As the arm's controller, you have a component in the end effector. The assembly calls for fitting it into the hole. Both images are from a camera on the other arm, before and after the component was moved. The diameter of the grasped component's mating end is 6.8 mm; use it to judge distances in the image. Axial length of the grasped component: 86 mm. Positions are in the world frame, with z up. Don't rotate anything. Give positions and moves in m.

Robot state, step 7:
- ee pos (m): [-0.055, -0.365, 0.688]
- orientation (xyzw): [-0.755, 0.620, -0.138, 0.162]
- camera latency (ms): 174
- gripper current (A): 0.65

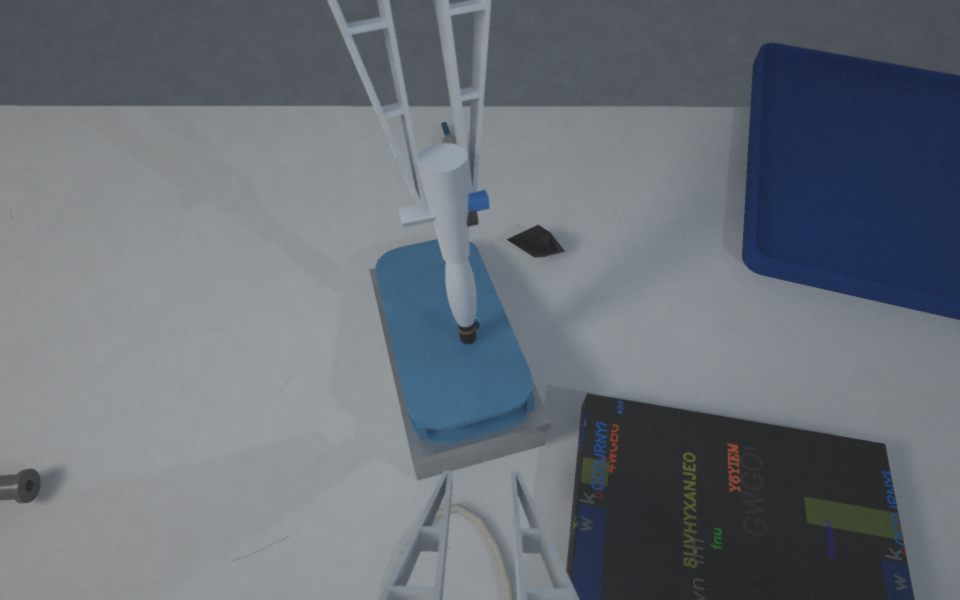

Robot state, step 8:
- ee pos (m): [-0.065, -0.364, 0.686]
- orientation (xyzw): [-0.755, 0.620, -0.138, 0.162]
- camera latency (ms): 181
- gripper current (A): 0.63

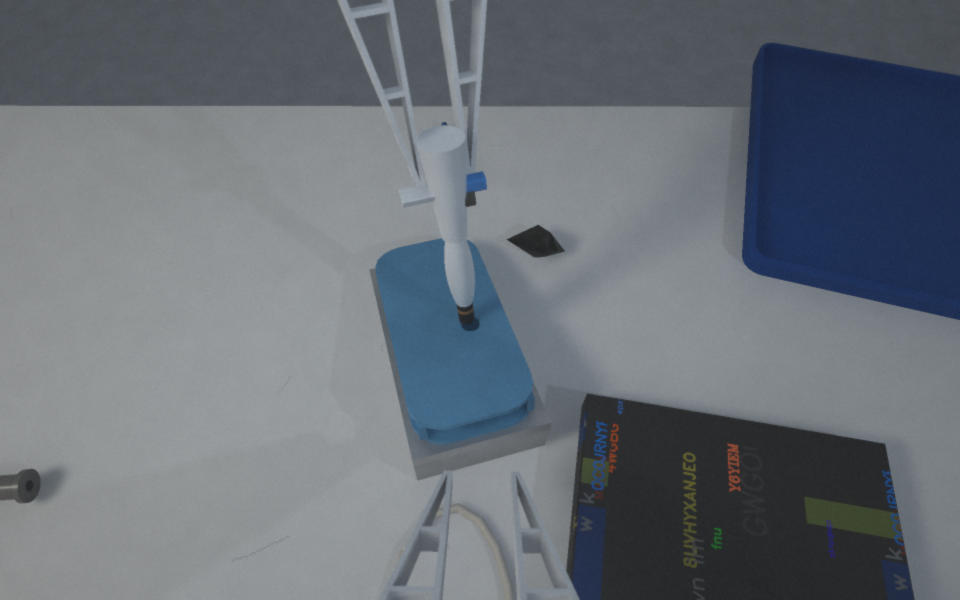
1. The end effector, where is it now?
[-0.065, -0.364, 0.686]
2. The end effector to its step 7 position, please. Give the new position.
[-0.055, -0.365, 0.688]
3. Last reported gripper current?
0.63 A
